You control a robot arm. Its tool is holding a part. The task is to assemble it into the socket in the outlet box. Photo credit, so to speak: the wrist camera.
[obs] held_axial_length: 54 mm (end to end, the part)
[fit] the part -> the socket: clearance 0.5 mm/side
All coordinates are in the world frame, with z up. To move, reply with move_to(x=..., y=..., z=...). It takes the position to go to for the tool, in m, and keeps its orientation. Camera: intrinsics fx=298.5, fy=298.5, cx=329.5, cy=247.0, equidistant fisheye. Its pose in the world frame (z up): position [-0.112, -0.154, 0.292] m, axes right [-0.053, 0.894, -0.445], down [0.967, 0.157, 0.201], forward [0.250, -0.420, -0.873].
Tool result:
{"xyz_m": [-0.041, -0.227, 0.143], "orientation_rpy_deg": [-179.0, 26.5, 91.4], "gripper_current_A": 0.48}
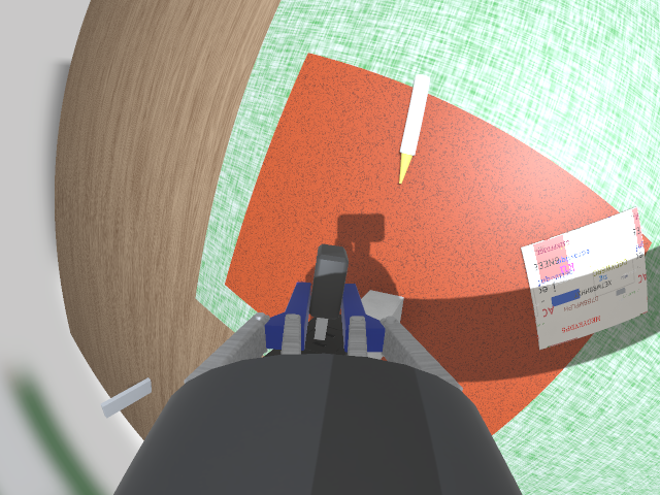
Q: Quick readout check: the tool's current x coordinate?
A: -0.041
